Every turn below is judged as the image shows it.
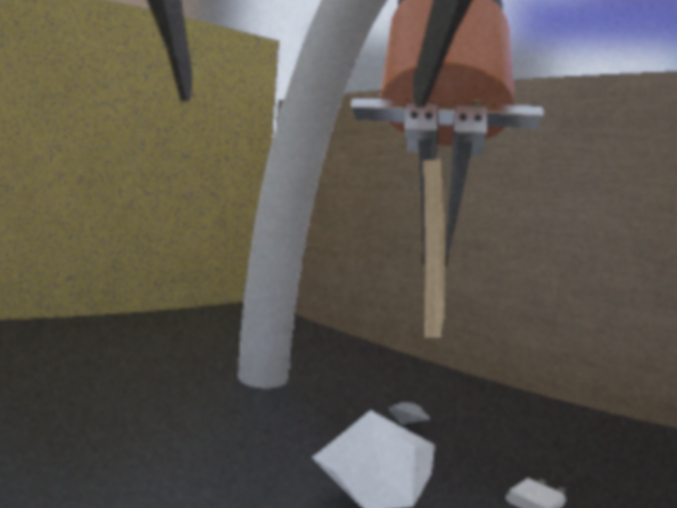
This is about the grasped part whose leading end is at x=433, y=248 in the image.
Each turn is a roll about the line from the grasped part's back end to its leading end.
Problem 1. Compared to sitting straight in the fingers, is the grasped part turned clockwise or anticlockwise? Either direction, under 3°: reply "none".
Anticlockwise
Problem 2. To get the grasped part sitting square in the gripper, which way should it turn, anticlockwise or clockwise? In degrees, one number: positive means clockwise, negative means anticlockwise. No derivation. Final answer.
6
